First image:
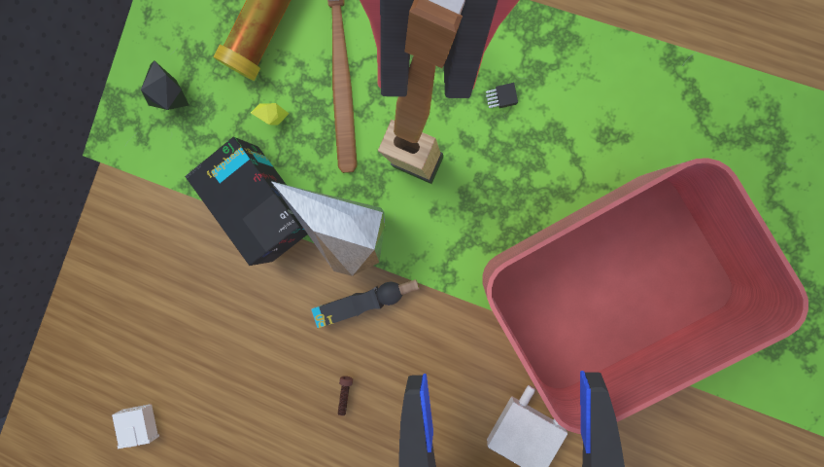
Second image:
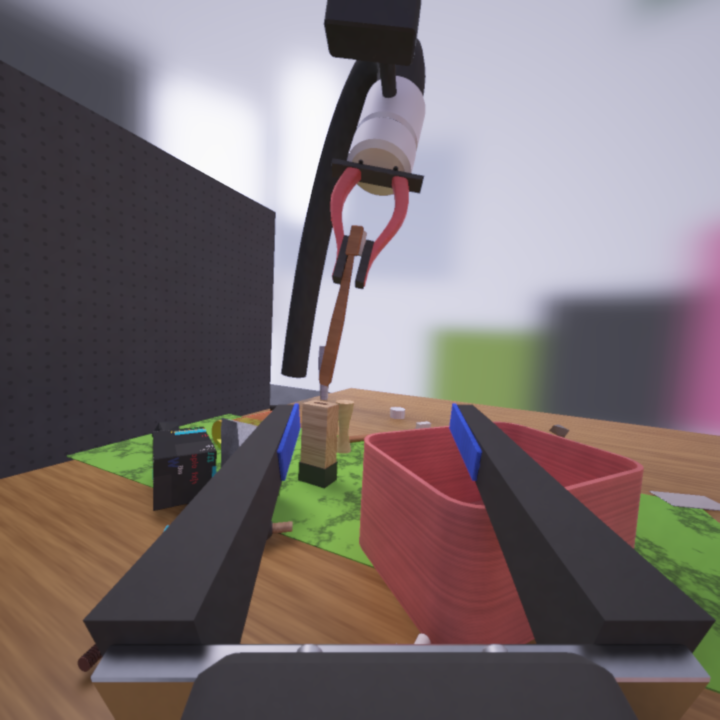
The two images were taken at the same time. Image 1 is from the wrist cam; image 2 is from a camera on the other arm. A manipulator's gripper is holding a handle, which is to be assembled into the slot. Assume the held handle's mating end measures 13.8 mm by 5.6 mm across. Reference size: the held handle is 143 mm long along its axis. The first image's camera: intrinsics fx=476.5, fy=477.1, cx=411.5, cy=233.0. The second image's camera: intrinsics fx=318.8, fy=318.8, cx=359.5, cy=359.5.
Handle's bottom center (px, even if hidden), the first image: (406, 135)
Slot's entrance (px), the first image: (406, 144)
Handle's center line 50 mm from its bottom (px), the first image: (411, 113)
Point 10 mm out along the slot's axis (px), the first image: (404, 141)
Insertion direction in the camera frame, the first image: [0.11, -0.01, 0.99]
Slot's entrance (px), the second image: (320, 403)
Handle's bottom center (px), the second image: (324, 385)
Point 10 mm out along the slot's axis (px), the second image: (321, 392)
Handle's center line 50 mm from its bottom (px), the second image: (335, 331)
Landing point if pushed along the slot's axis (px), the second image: (323, 403)
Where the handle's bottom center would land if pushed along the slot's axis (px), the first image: (409, 141)
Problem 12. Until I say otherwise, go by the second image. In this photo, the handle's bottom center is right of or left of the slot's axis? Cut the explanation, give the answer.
Right
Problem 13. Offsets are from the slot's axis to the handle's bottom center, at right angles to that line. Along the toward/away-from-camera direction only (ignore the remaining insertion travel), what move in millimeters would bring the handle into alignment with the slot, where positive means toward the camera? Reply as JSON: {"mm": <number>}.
{"mm": 1}
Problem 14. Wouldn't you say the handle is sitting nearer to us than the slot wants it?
No
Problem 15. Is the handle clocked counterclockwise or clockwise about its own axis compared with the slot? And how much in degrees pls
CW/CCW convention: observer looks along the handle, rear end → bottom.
Counterclockwise, 1°
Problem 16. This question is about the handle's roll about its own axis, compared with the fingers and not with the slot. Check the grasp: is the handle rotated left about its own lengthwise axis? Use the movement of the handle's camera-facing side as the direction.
Yes
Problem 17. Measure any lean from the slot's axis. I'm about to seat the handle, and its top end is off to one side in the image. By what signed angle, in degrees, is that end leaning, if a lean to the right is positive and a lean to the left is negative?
9°
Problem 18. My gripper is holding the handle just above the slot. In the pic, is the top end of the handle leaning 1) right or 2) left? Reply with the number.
1
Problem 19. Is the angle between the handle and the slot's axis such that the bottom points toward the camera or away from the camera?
Away
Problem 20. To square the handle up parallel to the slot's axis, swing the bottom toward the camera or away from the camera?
Toward
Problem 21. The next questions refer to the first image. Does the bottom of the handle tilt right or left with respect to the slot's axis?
Left
